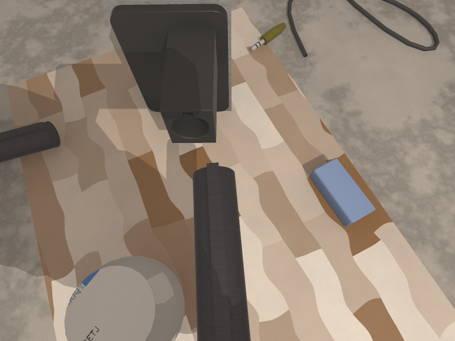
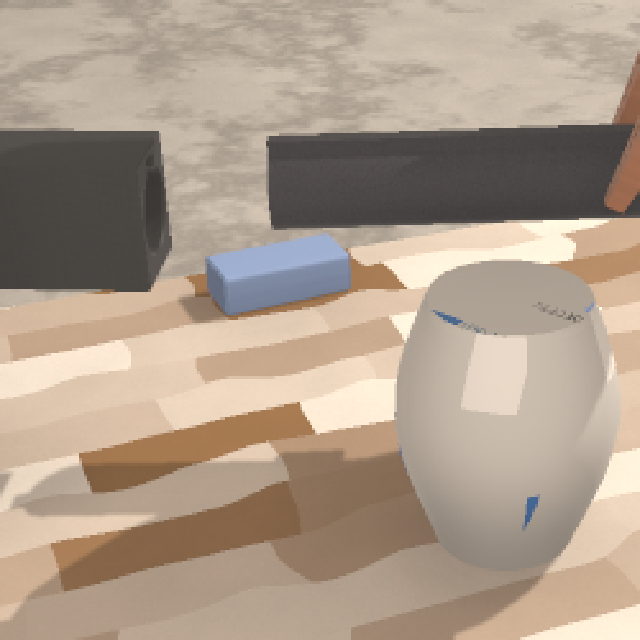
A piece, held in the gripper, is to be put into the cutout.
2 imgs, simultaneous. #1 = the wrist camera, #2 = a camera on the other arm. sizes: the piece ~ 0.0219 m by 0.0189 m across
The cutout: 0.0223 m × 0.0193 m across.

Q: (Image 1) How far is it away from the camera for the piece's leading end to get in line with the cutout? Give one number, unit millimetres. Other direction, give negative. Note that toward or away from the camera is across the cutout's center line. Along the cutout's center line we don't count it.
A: 2

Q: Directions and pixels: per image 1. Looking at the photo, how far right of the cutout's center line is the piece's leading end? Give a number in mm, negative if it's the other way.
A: 12

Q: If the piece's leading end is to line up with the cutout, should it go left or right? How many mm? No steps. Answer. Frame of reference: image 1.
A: left, 12 mm

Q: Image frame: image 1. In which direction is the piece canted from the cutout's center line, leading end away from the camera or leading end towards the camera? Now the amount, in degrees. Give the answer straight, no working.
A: away, 2°

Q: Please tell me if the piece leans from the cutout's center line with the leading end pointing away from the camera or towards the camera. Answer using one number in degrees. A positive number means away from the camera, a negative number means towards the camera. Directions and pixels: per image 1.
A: 2

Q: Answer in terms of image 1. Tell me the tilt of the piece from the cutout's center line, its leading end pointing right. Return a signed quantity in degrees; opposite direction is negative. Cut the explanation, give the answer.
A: -4

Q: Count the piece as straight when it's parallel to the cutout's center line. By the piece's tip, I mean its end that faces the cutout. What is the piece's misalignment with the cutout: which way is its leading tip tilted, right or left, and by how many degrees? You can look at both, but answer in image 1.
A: Left, 4 degrees

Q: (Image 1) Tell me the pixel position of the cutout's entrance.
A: (190, 128)

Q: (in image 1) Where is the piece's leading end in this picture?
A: (213, 175)

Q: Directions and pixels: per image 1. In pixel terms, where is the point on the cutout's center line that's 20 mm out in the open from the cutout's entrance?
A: (188, 166)

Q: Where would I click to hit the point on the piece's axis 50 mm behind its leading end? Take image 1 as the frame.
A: (221, 296)

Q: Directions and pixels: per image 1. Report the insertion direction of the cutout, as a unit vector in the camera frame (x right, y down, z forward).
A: [0.00, -0.92, 0.40]

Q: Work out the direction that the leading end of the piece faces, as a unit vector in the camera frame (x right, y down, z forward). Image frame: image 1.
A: [-0.08, -0.90, 0.42]

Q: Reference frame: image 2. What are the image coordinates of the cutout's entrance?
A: (155, 210)

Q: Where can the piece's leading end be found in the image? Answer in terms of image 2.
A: (271, 189)

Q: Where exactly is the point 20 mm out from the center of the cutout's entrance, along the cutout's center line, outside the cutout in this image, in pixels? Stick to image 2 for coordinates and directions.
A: (243, 212)

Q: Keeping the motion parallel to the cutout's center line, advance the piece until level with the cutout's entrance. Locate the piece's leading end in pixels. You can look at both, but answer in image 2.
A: (166, 188)

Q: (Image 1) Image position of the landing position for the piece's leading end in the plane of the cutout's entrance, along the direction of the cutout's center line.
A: (214, 127)

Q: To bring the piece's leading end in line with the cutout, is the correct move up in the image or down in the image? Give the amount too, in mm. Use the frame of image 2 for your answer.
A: down, 5 mm

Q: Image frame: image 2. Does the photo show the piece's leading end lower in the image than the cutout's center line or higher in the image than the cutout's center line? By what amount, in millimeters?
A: higher, 5 mm
